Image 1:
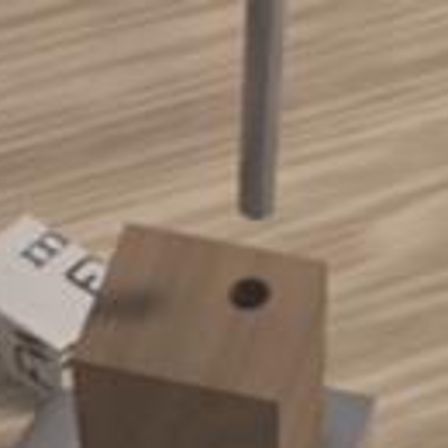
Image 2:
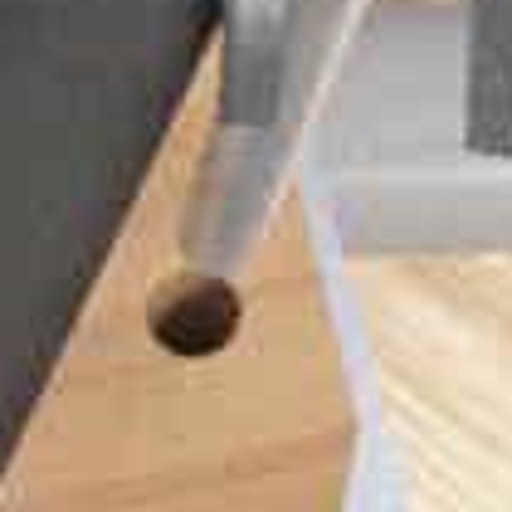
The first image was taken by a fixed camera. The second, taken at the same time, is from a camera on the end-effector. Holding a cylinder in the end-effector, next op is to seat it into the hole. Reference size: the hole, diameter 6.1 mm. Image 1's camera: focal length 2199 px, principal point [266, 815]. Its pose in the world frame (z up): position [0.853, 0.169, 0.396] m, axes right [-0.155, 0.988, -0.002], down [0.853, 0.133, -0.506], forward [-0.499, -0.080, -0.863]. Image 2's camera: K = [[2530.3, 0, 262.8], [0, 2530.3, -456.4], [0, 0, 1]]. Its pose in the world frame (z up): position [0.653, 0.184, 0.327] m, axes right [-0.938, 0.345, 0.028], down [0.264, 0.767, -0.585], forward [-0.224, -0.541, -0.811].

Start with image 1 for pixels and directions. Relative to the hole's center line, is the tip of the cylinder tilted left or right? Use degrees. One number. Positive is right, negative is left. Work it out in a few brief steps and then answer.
Tip at [255, 210]
30 mm back along its center line: [266, 14]
If it were straight, that would be at [254, 32]
The difference has a component of 11.9 px right
At about 7.95 px/mm, that's 11.9 / 7.95 = 1.5 mm
Its back end leans asin(1.5 / 30) = 3° that way, so its tip points left
Answer: -3
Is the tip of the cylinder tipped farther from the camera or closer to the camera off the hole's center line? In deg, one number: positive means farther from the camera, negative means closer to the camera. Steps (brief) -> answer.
If it were straight, the cylinder would be seen about 46° from end-on
It's seen about 53° from end-on
Its back end leans 53 - 46 = 7° farther from the camera, so its tip points closer to the camera
Answer: -7
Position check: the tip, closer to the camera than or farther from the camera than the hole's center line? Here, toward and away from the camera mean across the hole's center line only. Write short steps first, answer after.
Image 1: tip at [255, 210], hole at [247, 292]
Image 2: tip at [218, 236], hole at [191, 308]
Let g be the gap along the axis, d the offset away from image 1's camera, and s the offset to the right in image 1
s ≈ 1.3 mm
In image 1 it looks 10.9 mm out along the axis: 0.69 g + 0.72 d = 10.9
In image 2 it looks 1.5 mm across the axis (right is positive): 0.87 d + 0.5 s = 1.5
Solving: g = 14.8 mm, d = 1.0 mm
Answer: Farther
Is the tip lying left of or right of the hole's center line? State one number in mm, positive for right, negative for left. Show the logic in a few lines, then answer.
Tip at [255, 210], hole at [247, 292]
Gap along the axis ≈ 14.7 mm
Pushed straight in, it lands at [256, 287]
Its miss has a component of 9.1 px right
Scale that way ≈ 7.01 px/mm
Offset = 9.1 / 7.01 = 1.3 mm
Answer: 1.3
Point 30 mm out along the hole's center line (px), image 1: [245, 129]
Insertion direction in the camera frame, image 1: [0.00, 0.51, 0.86]
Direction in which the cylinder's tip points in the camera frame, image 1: [-0.05, 0.61, 0.79]
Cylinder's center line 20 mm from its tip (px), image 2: [272, 97]
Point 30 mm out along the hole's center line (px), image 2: [194, 125]
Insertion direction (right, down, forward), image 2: [-0.03, 0.58, 0.81]
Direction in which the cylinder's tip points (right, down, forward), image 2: [-0.16, 0.59, 0.79]
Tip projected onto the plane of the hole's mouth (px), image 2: [215, 318]
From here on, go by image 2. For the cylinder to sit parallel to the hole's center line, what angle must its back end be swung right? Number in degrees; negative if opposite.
-8
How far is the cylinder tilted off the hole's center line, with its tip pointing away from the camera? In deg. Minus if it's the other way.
-1
